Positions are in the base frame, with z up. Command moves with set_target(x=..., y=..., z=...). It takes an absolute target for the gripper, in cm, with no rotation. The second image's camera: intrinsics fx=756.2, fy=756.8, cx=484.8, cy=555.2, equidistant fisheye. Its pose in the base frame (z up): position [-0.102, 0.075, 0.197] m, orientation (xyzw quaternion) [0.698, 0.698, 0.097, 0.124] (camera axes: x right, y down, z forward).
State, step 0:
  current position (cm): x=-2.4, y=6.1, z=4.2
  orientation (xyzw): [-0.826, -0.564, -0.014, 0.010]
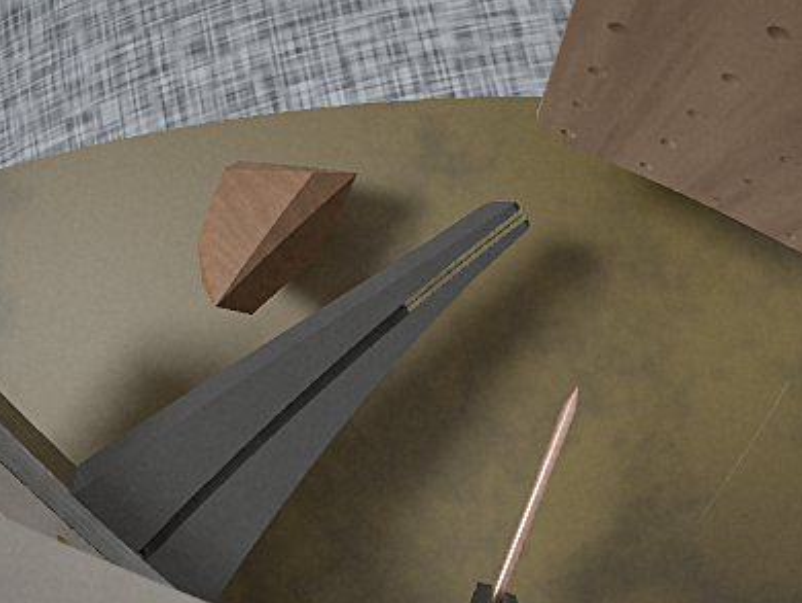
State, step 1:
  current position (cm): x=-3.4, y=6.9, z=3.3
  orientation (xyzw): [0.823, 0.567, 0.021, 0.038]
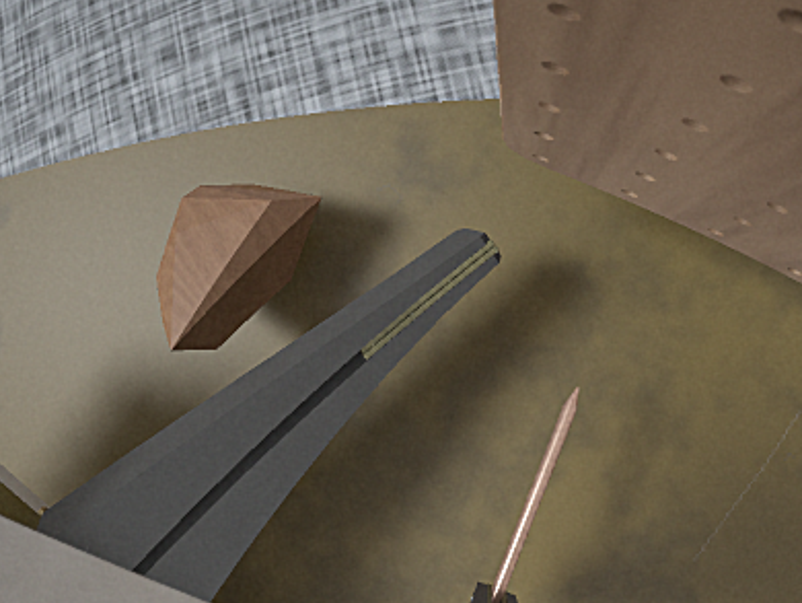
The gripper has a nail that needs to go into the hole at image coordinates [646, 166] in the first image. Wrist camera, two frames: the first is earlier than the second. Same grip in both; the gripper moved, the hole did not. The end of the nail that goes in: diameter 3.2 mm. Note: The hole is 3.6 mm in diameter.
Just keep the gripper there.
set_target(x=-3.4, y=6.9, z=3.3)

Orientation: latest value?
[0.823, 0.567, 0.021, 0.038]
